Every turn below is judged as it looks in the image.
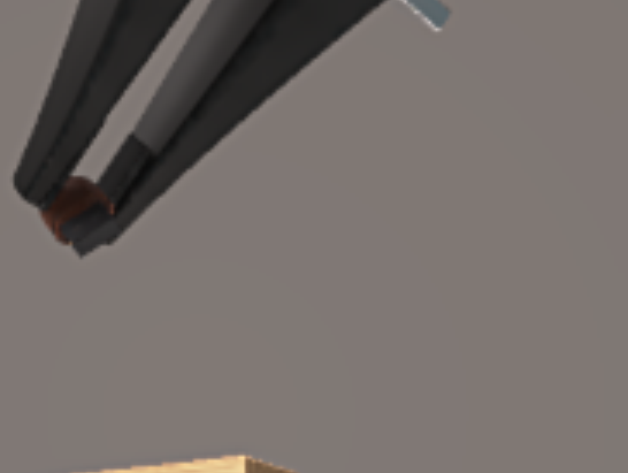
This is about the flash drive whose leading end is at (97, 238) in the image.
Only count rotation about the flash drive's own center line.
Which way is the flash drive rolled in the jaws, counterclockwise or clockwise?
clockwise
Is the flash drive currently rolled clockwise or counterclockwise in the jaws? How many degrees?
clockwise, 26°
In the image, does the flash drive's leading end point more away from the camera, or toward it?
toward
